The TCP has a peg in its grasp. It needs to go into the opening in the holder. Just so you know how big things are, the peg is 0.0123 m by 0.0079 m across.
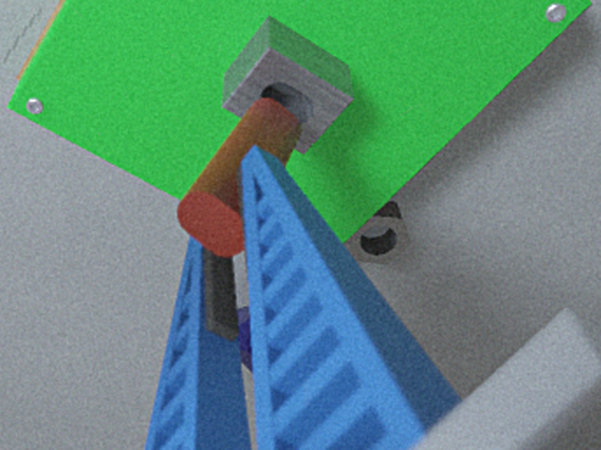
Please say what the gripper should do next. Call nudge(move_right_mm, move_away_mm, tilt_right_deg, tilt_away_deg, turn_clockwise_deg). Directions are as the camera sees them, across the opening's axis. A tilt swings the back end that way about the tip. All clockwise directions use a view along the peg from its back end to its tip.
nudge(2.7, -0.8, 10, 16, 0)
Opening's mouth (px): (287, 104)
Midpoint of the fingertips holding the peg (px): (232, 194)
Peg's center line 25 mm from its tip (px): (250, 162)
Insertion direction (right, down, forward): [0.07, -0.62, 0.78]
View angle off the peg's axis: 20°
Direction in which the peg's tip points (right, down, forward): [0.26, -0.38, 0.89]
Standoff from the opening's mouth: 5.8 mm
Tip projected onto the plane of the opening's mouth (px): (274, 107)
